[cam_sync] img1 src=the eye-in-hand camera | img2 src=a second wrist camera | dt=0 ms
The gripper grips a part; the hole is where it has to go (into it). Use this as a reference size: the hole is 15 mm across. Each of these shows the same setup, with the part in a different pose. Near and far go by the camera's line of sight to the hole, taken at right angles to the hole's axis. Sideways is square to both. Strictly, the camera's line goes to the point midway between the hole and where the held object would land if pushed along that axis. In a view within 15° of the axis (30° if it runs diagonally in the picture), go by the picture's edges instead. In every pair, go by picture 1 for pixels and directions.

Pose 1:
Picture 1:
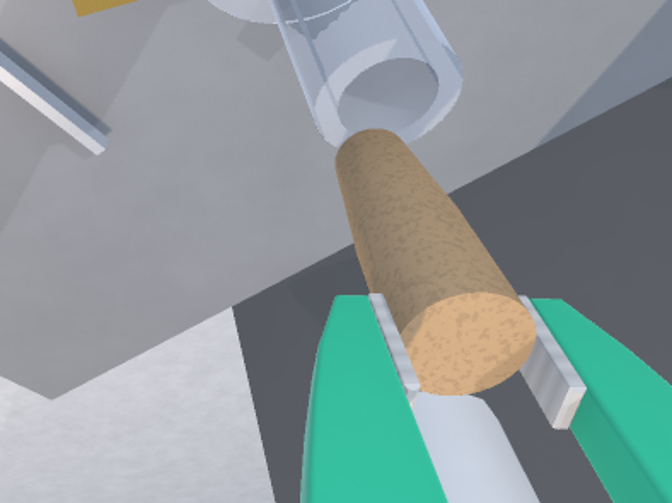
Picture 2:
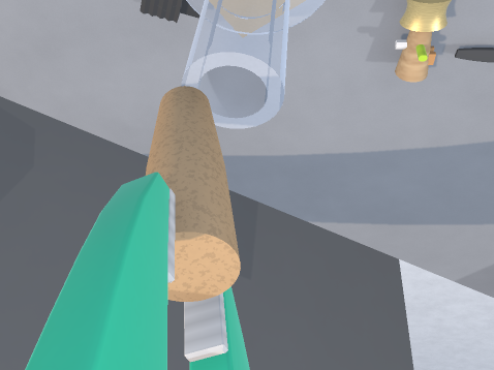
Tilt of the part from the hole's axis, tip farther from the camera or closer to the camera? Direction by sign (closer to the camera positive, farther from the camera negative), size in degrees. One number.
-17

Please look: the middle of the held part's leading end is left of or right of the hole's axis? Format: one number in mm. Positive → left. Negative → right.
+6.0

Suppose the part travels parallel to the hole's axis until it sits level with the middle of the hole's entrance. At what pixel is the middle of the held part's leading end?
[367, 152]

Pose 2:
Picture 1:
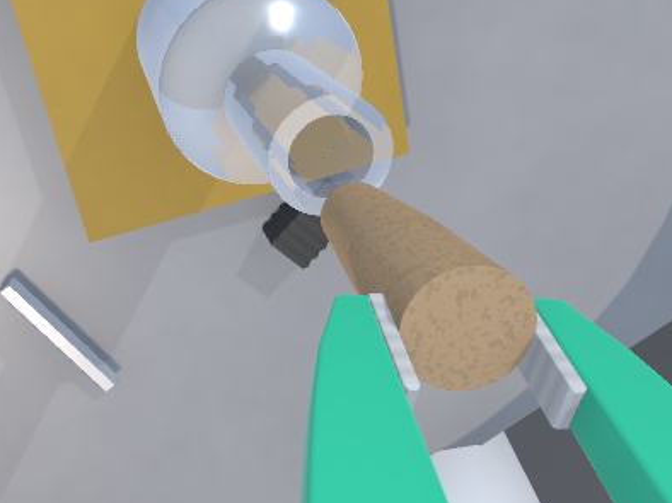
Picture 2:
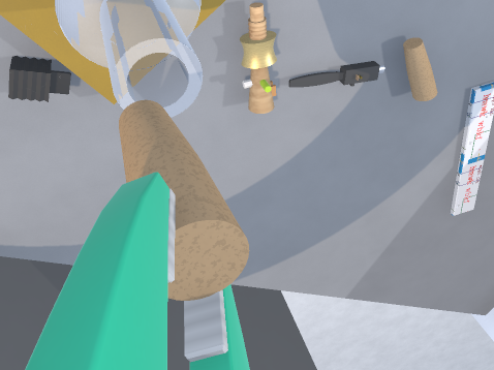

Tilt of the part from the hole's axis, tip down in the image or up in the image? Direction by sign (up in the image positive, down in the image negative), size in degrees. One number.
-4

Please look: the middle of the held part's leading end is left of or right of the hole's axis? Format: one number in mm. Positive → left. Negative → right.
-1.2

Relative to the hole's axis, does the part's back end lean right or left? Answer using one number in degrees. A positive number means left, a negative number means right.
+3

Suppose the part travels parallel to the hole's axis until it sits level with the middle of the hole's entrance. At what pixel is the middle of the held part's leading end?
[333, 192]

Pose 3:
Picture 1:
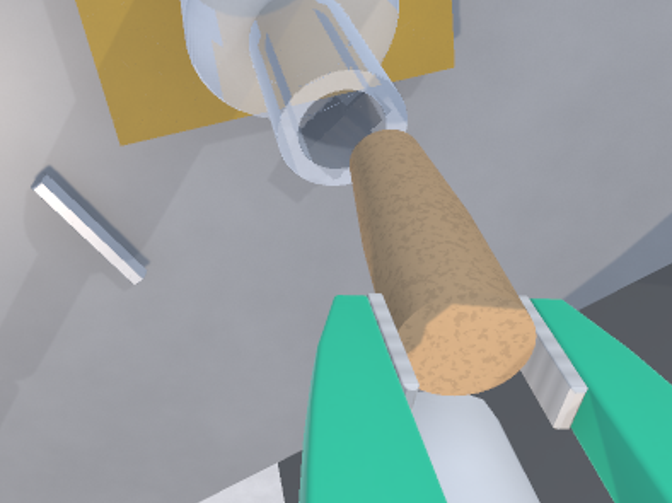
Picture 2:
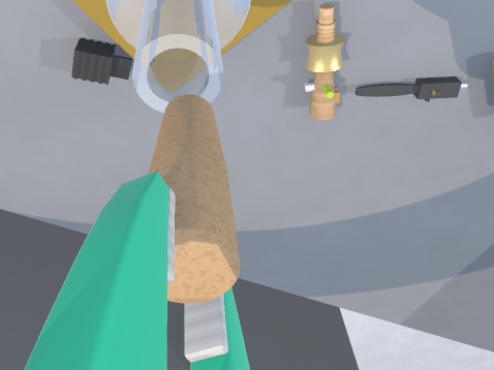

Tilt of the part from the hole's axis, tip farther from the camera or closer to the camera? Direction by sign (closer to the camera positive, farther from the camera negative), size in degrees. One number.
-2

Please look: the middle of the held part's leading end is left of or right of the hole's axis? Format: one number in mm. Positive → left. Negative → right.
-3.9

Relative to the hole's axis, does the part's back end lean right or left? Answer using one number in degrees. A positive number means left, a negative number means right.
+3

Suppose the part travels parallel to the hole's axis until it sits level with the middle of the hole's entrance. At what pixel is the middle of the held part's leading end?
[366, 126]
